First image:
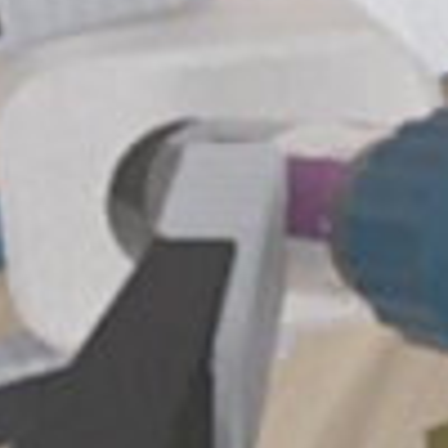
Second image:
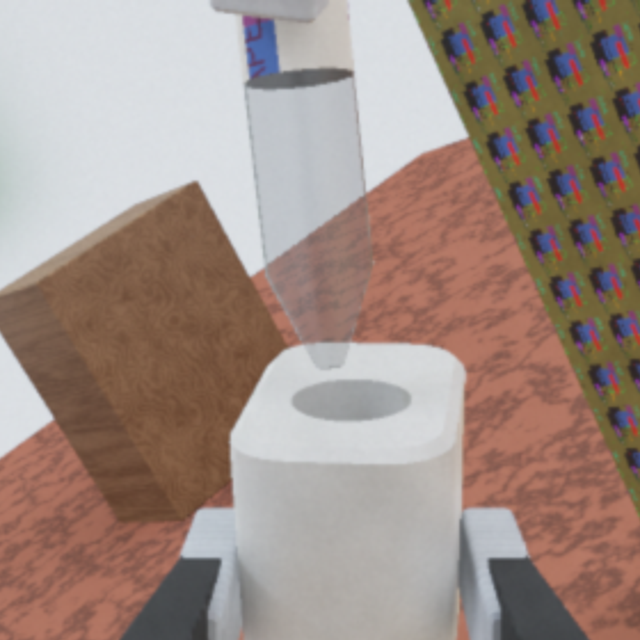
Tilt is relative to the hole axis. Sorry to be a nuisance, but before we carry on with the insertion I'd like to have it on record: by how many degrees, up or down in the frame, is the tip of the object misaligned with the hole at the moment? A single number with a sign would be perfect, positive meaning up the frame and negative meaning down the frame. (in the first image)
-8°
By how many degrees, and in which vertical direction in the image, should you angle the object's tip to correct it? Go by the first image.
8° up
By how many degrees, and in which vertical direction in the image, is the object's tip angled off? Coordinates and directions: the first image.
8° down
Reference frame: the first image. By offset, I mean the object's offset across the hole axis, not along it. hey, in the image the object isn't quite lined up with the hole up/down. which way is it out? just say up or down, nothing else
up
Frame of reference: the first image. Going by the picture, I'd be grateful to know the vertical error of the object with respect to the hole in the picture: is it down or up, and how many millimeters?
Up, 2 mm
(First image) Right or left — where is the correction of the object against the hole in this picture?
Right
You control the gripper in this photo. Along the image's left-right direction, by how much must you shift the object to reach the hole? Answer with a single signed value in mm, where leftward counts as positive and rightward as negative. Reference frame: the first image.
-1 mm
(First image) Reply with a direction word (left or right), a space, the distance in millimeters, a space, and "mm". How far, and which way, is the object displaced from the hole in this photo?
left 1 mm
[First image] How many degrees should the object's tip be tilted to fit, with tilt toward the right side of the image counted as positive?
14°
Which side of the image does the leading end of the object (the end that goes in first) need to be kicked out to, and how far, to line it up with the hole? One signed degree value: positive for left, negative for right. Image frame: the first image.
-14°
